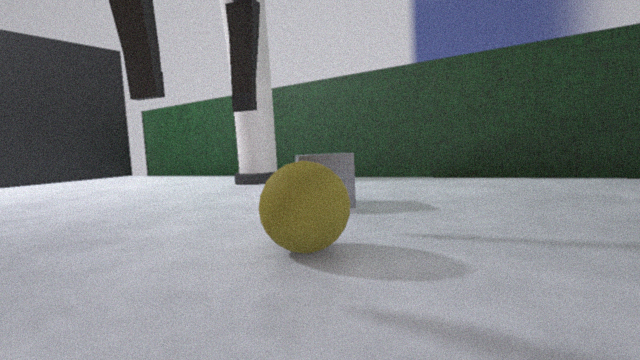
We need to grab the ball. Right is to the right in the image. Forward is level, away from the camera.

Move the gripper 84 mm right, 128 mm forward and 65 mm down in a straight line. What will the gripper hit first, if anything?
The steel cube
